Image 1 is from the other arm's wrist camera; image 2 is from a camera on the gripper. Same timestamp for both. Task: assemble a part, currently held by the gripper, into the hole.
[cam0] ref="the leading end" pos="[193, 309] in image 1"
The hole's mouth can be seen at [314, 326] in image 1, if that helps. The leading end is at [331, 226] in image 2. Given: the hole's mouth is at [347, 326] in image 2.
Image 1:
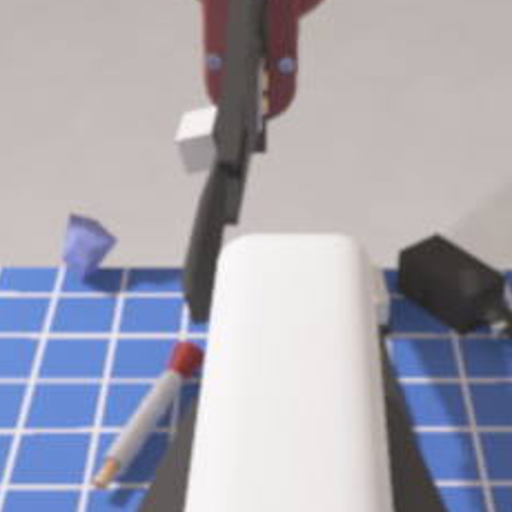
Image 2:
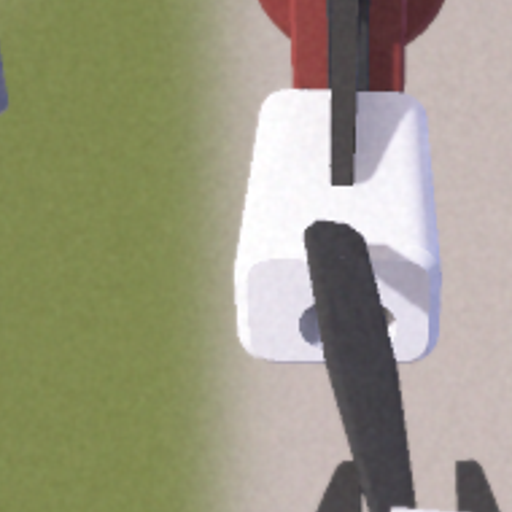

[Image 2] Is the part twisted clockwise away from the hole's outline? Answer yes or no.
Yes
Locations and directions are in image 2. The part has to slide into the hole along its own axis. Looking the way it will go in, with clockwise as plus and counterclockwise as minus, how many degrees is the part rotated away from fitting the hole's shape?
+13°
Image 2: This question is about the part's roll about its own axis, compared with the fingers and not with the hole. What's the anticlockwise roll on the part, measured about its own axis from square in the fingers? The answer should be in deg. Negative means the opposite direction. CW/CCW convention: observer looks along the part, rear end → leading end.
-15
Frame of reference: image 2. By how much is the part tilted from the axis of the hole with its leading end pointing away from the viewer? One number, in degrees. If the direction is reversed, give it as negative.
1
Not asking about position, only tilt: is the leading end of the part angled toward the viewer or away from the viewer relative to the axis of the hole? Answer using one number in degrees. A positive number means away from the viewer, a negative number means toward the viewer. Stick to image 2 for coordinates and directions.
1
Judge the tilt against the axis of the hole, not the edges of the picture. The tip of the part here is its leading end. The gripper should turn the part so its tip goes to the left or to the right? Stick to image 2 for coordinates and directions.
So the tip goes to the right.
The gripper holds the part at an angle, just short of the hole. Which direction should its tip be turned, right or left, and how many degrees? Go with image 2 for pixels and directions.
Right, 7 degrees
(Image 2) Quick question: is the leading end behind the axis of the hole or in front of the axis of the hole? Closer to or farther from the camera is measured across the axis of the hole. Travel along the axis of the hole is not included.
in front
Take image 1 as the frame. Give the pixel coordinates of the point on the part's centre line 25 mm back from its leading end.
[205, 249]
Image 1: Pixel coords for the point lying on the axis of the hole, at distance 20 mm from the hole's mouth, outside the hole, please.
[313, 264]
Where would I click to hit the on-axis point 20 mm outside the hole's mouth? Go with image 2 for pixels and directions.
[346, 393]
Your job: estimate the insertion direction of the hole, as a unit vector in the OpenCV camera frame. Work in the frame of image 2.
[-0.06, -0.60, 0.80]
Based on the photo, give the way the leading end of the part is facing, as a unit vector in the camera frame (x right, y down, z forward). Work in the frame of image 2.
[-0.18, -0.59, 0.79]
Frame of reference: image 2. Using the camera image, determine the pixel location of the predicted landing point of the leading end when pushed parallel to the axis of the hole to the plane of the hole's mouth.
[332, 221]
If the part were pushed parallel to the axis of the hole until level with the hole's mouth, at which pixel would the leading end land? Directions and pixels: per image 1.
[192, 314]
